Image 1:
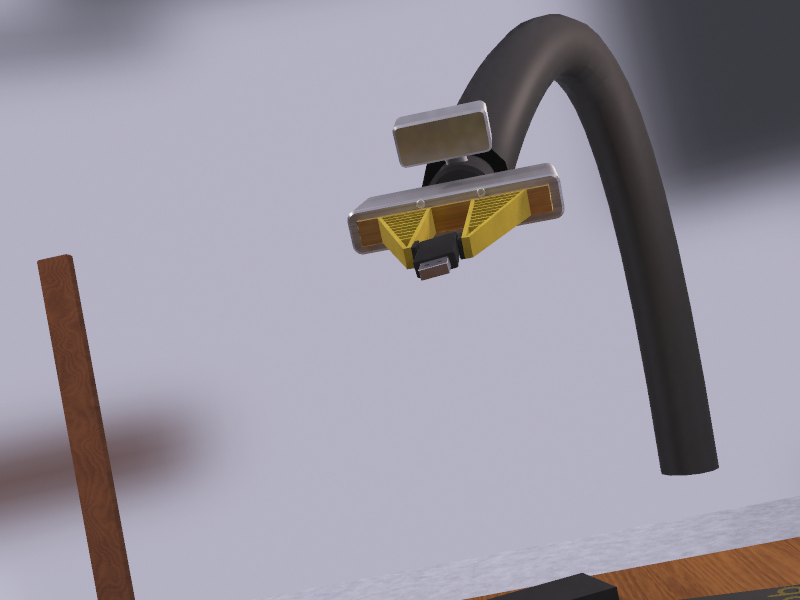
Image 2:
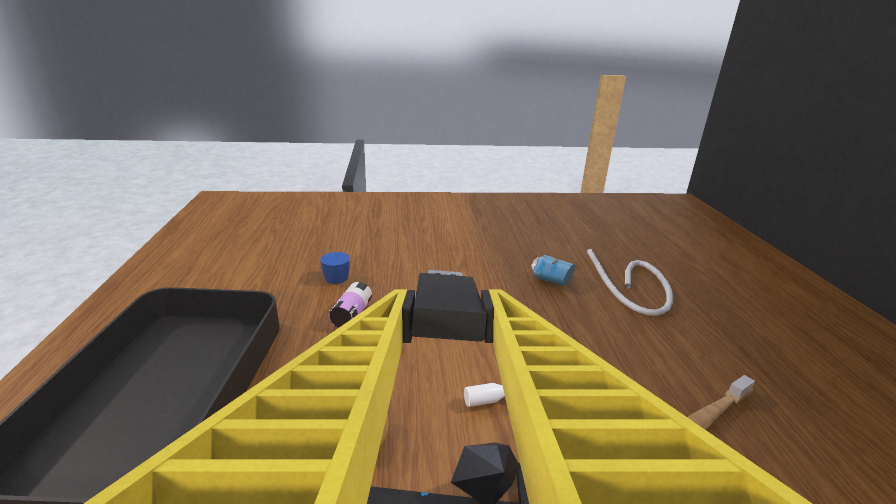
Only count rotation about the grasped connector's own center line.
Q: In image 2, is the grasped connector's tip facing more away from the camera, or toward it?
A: away
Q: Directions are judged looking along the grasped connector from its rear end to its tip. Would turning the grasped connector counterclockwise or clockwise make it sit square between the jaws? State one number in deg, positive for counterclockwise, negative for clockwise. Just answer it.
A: 5
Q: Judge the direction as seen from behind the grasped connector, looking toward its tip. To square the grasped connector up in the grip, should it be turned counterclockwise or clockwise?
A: counterclockwise
